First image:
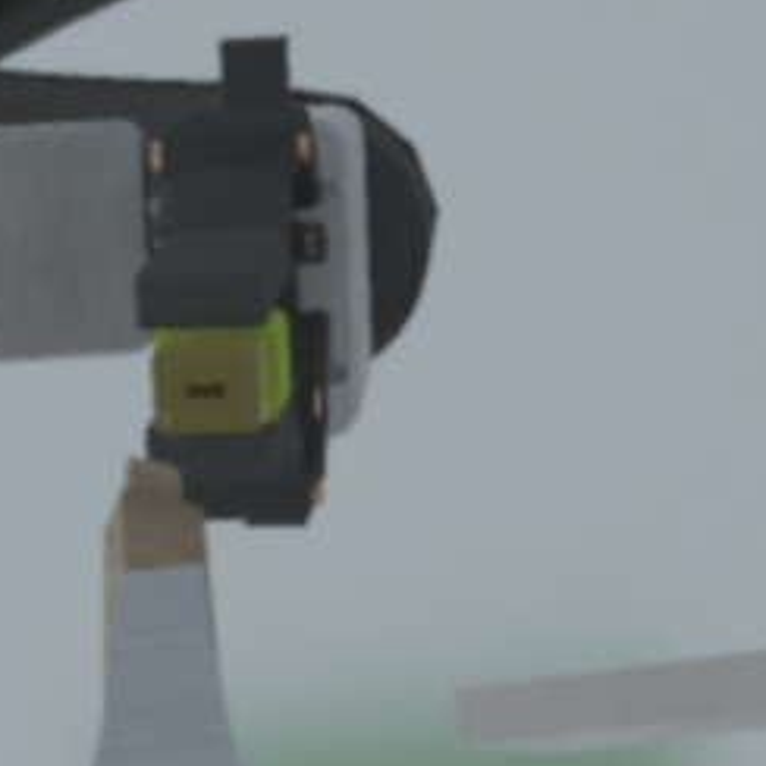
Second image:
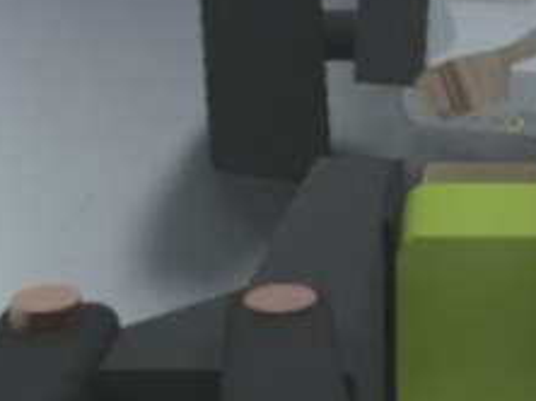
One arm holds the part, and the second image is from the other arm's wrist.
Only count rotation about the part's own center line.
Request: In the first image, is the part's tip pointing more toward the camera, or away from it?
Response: away

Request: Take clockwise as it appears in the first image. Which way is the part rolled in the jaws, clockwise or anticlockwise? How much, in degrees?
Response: 26 degrees clockwise
